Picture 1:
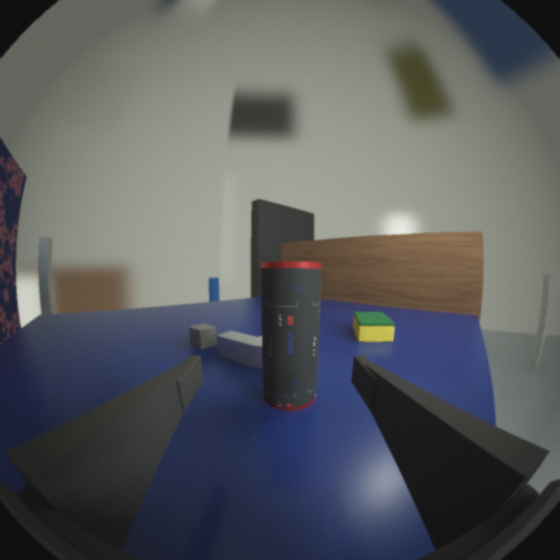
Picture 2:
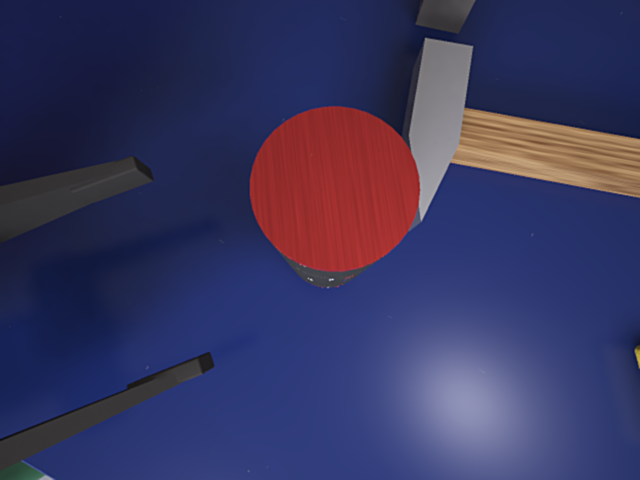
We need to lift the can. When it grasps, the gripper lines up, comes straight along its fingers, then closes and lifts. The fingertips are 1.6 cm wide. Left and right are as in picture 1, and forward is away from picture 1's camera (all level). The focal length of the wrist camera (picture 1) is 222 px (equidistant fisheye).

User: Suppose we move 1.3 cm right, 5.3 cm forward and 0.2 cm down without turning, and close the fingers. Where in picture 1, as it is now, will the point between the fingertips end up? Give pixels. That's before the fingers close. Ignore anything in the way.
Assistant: [293, 345]

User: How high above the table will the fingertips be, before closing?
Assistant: 6.5 cm

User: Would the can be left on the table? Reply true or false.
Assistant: true

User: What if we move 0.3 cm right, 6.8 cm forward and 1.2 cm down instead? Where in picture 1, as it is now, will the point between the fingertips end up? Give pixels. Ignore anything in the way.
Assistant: [281, 350]

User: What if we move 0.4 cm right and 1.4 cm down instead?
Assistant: [283, 391]
